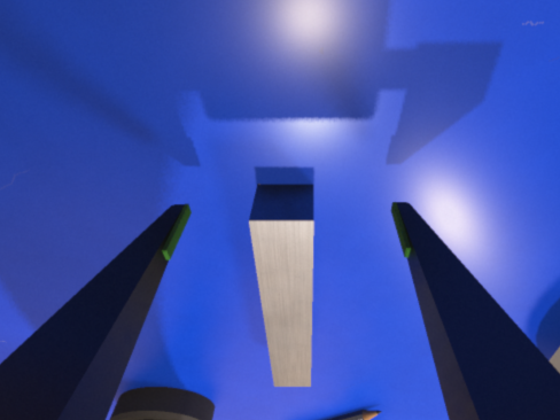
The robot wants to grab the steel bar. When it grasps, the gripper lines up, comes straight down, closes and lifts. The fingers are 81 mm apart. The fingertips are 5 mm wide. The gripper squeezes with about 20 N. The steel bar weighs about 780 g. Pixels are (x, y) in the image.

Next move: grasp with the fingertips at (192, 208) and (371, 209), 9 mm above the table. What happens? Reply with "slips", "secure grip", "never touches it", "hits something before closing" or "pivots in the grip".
pivots in the grip
